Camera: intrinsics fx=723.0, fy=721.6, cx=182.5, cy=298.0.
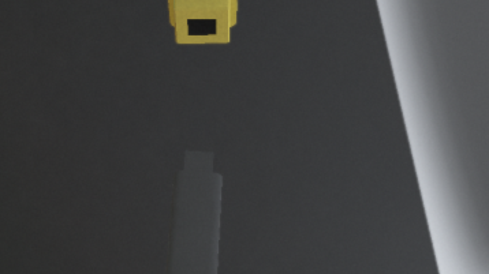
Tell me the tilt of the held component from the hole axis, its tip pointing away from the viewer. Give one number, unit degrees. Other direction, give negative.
0

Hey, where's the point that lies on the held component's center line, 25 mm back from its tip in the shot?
[192, 265]

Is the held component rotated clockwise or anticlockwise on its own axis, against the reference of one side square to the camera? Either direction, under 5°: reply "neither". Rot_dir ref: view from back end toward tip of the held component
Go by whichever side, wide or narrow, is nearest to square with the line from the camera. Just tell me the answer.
neither

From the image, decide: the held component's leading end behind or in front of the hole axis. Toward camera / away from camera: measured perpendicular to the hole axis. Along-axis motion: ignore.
Behind

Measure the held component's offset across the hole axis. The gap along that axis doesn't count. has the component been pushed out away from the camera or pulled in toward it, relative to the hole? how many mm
pushed out away from the camera, 5.3 mm

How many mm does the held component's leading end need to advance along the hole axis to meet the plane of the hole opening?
30.0 mm

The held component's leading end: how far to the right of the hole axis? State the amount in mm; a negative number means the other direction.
0.1

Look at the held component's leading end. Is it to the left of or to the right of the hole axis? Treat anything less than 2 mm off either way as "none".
none

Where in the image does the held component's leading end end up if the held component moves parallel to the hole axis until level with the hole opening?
[202, 44]

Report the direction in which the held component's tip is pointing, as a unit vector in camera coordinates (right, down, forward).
[0.07, -0.91, 0.40]

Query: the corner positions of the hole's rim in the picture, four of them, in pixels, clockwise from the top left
[187, 19], [216, 18], [216, 35], [188, 35]

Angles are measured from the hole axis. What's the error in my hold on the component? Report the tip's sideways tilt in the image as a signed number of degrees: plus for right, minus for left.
2°

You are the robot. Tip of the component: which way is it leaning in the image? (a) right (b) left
a

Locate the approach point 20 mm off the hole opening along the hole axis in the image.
[200, 101]

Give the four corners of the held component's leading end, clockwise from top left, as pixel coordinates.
[185, 150], [213, 152], [213, 163], [185, 162]

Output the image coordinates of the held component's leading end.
[199, 157]

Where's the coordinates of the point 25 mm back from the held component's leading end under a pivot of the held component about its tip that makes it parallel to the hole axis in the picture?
[196, 265]
